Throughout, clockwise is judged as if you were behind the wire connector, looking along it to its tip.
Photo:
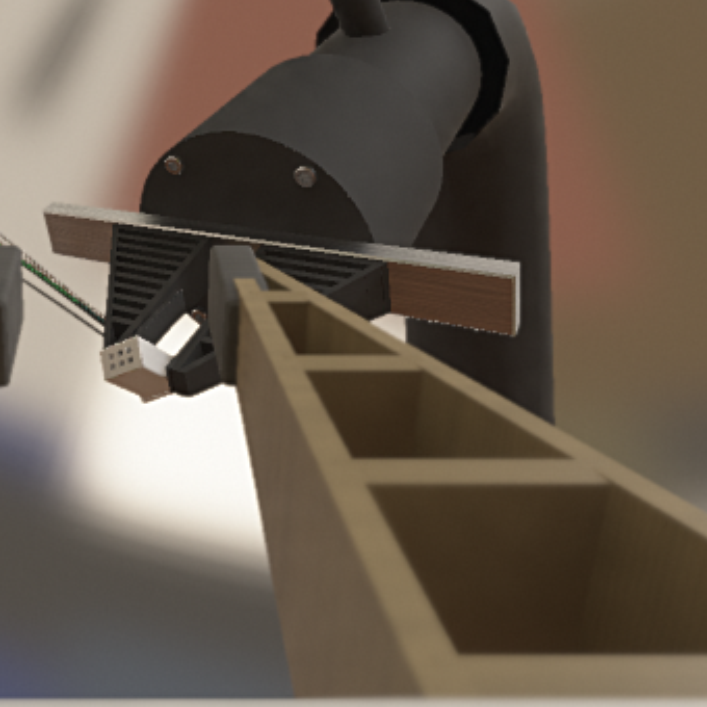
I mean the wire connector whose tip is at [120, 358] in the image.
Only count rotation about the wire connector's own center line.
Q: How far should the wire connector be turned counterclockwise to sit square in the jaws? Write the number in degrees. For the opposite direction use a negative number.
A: 30.8
